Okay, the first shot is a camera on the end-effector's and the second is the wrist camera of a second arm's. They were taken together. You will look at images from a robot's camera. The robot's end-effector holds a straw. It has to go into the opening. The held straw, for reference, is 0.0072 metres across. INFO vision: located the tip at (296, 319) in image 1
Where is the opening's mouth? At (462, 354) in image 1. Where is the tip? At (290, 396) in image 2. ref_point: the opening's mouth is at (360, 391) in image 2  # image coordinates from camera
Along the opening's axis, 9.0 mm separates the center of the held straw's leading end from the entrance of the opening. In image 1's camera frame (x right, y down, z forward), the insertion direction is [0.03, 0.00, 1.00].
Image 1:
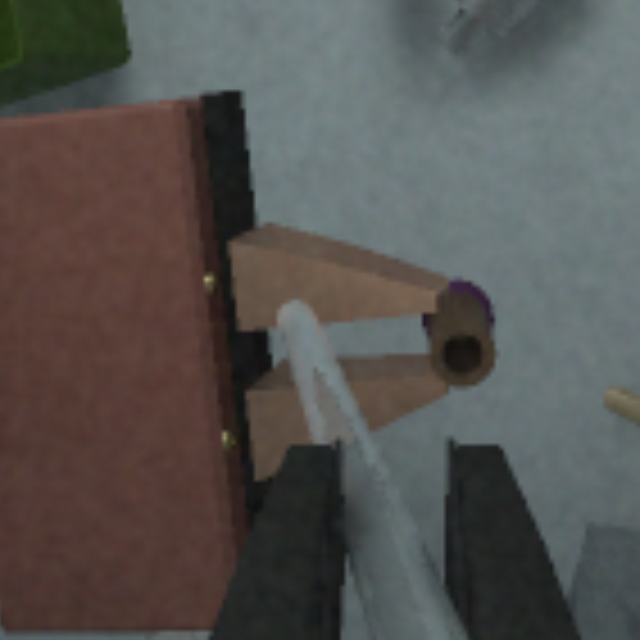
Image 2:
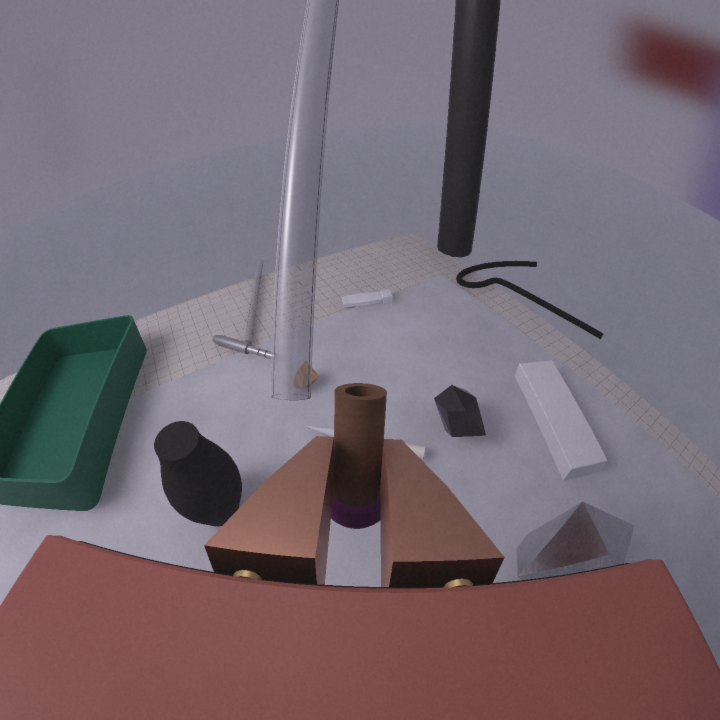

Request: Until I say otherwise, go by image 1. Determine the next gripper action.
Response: Swing the straw's back end 11° left, pivoting on its tip. Shift the straw 32.5 mm right and 8.8 mm down in the image. Then slide it straight in.
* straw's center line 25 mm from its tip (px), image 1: (307, 347)
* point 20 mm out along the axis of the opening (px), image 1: (466, 381)
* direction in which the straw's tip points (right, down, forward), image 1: [-0.16, 0.02, 0.99]
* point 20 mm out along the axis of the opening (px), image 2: (363, 313)
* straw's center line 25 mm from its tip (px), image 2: (296, 255)
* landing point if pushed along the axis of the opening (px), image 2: (291, 442)
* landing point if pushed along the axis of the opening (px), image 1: (301, 309)
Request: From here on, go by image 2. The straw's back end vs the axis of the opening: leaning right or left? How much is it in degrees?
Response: 1° right
